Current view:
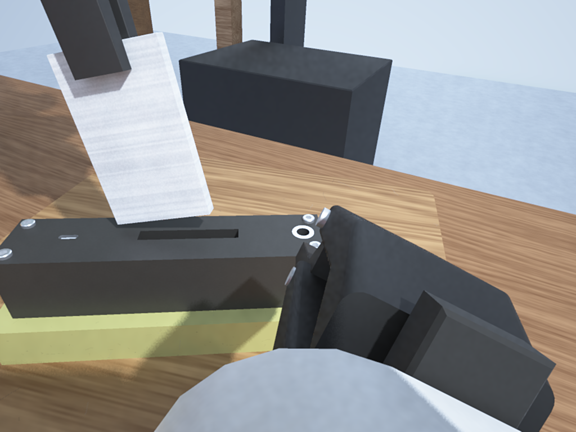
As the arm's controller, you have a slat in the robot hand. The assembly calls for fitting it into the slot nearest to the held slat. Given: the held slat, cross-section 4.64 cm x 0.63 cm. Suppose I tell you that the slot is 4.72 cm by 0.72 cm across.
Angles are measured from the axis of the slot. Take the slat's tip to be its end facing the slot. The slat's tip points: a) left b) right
b
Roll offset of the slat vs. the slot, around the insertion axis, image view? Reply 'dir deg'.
cw 11
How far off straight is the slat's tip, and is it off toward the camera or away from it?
11°, toward the camera
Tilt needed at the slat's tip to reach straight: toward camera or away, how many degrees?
Away, 11°
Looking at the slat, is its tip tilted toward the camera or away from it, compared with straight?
toward
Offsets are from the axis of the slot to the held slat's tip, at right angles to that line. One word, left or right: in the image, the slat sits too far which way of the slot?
left
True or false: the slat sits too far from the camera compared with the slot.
True
